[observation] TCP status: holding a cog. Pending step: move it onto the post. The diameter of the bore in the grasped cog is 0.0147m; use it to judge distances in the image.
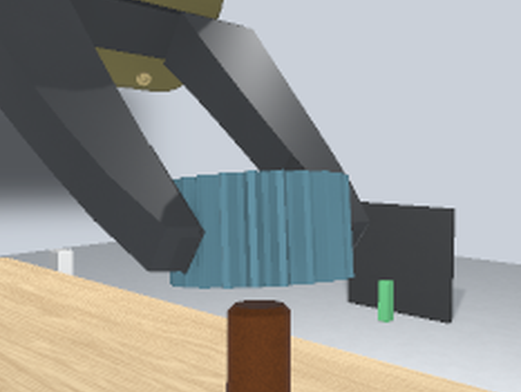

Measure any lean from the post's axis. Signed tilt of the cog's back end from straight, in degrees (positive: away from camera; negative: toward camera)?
+3°
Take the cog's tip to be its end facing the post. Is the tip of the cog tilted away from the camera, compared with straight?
No
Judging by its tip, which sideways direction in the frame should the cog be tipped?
Left
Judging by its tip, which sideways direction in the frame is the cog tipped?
Right
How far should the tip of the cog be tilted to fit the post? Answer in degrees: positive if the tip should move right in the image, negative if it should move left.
-2°
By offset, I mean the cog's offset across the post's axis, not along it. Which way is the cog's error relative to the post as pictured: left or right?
Right
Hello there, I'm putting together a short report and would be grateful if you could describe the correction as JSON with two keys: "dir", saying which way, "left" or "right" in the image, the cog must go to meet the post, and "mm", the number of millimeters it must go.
{"dir": "left", "mm": 0.8}
